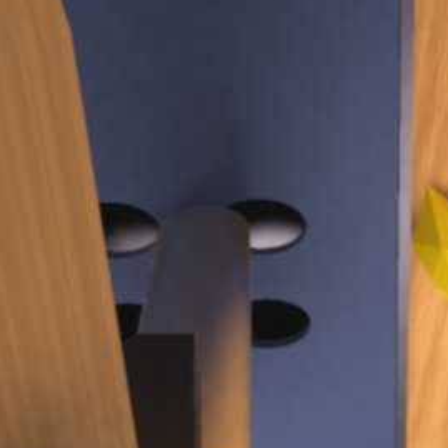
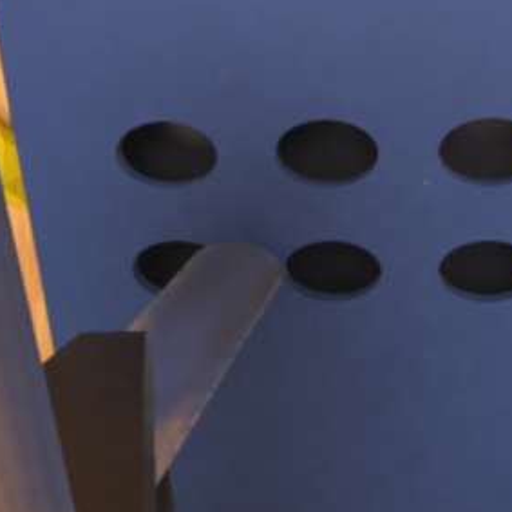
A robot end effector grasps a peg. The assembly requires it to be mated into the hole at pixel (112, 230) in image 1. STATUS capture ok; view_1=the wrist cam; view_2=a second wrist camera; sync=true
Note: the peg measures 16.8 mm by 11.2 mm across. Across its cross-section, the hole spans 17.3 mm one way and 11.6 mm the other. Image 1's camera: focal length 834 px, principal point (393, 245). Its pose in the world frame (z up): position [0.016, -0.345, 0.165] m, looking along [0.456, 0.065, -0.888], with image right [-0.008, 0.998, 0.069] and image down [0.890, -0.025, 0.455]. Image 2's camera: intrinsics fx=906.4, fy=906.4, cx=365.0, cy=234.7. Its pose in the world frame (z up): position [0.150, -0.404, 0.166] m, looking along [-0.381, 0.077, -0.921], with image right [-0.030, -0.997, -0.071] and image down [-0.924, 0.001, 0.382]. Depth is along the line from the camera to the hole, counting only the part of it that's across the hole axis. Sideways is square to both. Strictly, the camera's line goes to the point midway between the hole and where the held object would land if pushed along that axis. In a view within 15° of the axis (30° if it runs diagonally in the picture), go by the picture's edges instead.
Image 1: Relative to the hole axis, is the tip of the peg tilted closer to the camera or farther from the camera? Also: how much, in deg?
0°

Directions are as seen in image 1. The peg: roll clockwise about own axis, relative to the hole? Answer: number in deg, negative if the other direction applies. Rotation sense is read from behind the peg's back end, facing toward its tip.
0

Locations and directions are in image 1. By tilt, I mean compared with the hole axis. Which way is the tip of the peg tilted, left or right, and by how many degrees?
Left, 5 degrees
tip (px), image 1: (204, 232)
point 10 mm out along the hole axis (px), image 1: (99, 256)
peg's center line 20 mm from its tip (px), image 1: (198, 290)
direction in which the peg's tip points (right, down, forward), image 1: [-0.15, -0.49, 0.86]
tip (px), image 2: (235, 271)
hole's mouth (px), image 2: (332, 271)
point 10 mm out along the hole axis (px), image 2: (325, 297)
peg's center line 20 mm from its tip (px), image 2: (199, 320)
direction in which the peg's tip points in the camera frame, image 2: [0.15, -0.34, 0.93]
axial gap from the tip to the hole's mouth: 0.8 mm
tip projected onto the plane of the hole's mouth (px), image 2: (236, 269)
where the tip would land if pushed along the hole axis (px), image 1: (205, 230)

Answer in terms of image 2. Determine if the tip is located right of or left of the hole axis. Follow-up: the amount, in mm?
15.8 mm left

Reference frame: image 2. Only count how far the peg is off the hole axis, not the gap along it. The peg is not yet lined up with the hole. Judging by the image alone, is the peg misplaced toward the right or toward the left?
Toward the left
